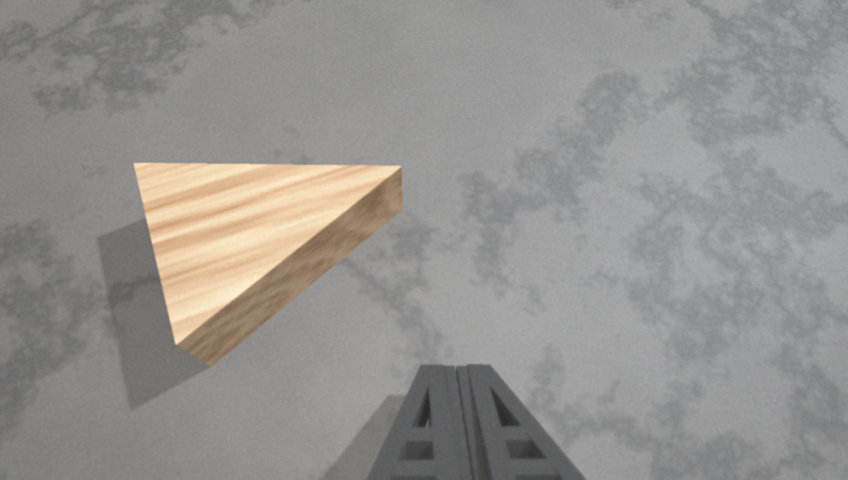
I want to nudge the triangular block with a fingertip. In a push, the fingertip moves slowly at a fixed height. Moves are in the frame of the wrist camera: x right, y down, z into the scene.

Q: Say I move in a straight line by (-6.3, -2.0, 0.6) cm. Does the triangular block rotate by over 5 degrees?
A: Yes

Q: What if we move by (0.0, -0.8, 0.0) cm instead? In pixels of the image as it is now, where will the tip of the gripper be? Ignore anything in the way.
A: (455, 337)

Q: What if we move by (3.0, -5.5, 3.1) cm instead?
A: (567, 134)
